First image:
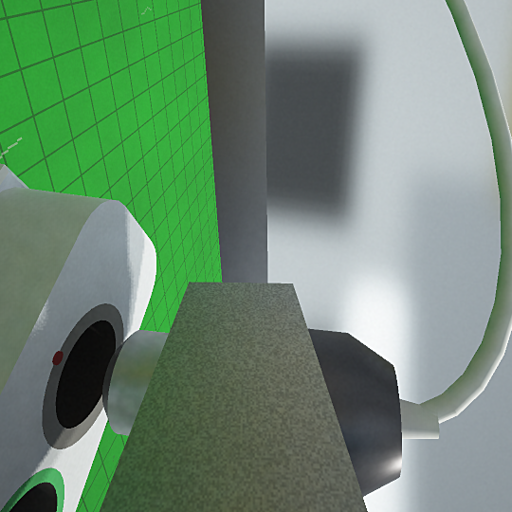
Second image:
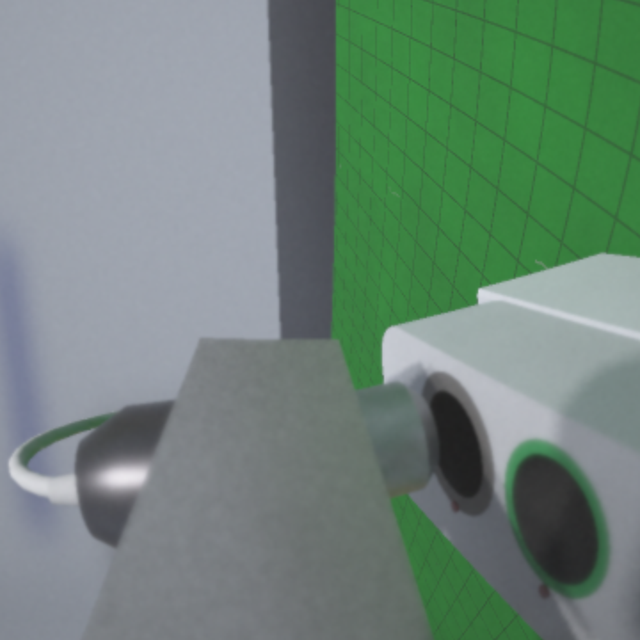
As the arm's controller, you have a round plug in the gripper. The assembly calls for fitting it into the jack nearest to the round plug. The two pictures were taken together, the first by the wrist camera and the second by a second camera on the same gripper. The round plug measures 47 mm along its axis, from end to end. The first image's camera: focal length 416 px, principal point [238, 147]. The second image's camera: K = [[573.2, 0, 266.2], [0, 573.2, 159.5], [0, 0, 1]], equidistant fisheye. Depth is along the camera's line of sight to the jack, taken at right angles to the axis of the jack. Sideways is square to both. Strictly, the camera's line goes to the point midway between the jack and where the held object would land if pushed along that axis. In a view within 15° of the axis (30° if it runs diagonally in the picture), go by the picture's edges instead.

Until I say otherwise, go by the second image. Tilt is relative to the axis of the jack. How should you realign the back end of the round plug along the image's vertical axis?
Tilt it down
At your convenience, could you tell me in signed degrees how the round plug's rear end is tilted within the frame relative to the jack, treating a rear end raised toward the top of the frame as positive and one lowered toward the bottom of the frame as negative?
+2°
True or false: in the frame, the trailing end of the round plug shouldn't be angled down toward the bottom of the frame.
False
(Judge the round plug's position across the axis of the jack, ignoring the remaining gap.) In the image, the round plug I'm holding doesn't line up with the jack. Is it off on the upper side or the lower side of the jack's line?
upper
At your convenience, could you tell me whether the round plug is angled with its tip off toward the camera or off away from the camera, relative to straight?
Toward
